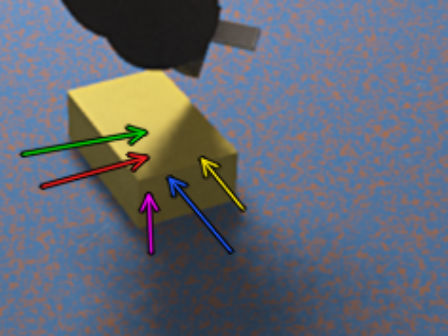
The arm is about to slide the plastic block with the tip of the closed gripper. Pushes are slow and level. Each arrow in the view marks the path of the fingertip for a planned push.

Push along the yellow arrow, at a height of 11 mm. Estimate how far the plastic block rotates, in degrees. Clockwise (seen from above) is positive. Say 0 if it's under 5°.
-12
